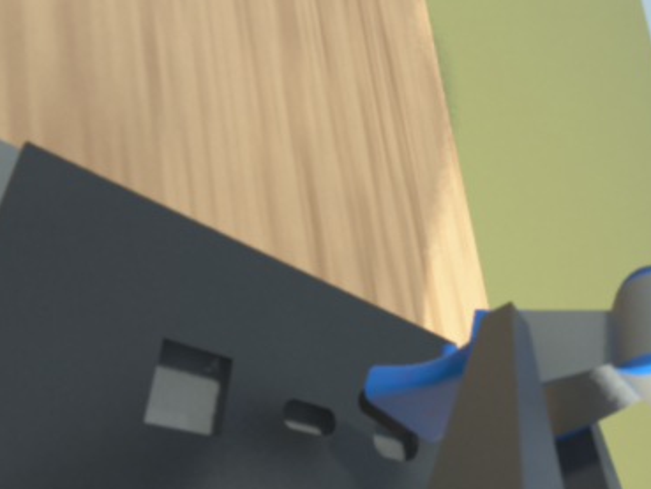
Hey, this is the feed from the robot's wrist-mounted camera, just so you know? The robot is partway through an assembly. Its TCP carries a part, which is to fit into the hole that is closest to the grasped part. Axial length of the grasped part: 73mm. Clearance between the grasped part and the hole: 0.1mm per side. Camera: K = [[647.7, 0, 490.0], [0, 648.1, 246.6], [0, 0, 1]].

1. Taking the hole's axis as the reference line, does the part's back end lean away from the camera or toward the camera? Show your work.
If it were straight, the part would be seen about 49° from end-on
It's seen about 47° from end-on
Its back end leans 49 - 47 = 2° toward the camera, so its tip points away from the camera
Answer: Toward
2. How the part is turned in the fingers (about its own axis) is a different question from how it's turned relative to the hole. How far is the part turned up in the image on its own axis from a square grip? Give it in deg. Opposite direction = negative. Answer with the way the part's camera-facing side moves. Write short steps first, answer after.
Across its tip, its midline runs from (377, 422) to (383, 399)
Square in the fingers, that would run from (376, 421) to (385, 400)
So it's rolled about 11° down in the image
Answer: -11
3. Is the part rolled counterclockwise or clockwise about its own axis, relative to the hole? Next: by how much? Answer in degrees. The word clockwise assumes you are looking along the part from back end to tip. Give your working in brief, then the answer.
Across its tip, its midline runs from (377, 422) to (383, 399)
Matched to the hole, that would run from (380, 423) to (381, 398)
So it's rolled about 15° clockwise
Answer: Clockwise, 15°
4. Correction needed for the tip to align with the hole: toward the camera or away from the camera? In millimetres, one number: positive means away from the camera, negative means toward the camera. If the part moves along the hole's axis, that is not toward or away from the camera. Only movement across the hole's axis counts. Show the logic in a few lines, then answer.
Tip at (380, 410), hole at (310, 417)
Gap along the axis ≈ 11.1 mm
Pushed straight in, it lands at (343, 418)
Its miss has a component of 32.1 px away from the camera
Scale that way ≈ 3.38 px/mm
Offset = 32.1 / 3.38 = 9.5 mm
Answer: -9.5
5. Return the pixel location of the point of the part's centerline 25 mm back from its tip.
(473, 389)
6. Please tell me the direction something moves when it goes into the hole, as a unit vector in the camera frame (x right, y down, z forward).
[-0.84, 0.28, 0.47]
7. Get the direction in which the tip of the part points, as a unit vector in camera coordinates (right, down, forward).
[-0.82, 0.29, 0.50]
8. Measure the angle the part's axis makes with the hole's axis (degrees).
2°
